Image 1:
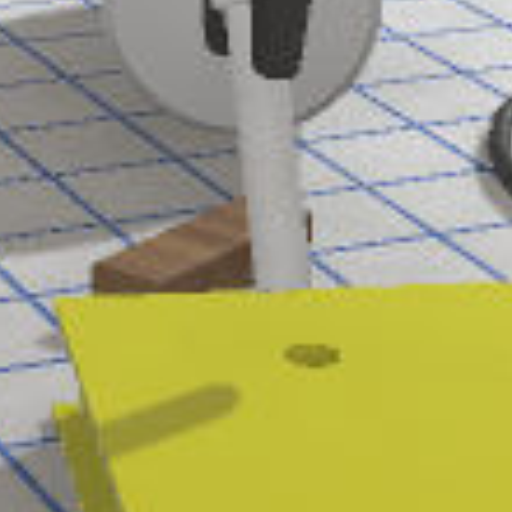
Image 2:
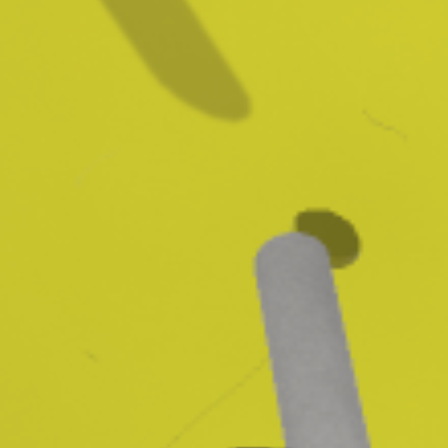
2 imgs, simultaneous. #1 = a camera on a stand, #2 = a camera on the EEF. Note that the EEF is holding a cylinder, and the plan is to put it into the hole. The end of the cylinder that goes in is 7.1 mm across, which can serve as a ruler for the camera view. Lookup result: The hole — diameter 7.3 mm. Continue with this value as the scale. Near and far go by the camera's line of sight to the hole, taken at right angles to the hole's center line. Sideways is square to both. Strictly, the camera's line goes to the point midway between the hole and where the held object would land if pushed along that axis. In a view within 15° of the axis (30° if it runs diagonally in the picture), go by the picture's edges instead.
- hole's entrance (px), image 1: (312, 355)
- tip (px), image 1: (284, 290)
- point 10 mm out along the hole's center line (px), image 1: (314, 281)
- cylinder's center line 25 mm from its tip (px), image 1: (262, 92)
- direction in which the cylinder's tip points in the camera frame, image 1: [0.10, 0.98, -0.17]
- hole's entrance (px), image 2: (325, 239)
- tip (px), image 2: (291, 263)
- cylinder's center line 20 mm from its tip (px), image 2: (319, 402)
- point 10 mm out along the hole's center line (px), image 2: (294, 302)
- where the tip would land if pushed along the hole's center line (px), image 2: (320, 206)
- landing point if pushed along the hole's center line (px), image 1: (282, 358)
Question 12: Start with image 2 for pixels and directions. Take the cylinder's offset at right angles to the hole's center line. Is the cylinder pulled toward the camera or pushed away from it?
pulled
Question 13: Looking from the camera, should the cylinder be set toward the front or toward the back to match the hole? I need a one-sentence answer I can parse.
It should be set toward the back.
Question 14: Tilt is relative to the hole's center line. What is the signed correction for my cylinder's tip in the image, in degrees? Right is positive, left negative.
22°
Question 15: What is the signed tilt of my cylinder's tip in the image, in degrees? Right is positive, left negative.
-22°
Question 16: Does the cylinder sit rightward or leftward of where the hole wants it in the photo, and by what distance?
Leftward, 1.8 mm
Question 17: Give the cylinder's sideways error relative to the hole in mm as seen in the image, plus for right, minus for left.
-1.8 mm
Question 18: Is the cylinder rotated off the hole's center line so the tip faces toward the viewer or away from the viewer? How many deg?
away, 12 deg
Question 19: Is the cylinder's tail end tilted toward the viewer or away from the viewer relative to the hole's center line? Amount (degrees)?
toward, 12 deg
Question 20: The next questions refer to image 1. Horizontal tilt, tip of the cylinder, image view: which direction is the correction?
Left
